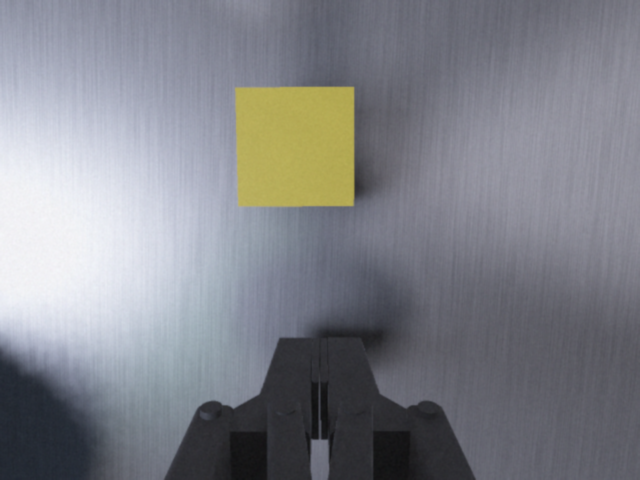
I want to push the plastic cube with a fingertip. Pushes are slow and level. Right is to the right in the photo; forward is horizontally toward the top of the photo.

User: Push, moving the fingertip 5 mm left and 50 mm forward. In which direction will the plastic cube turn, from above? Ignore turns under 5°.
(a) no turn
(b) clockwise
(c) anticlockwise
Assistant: a
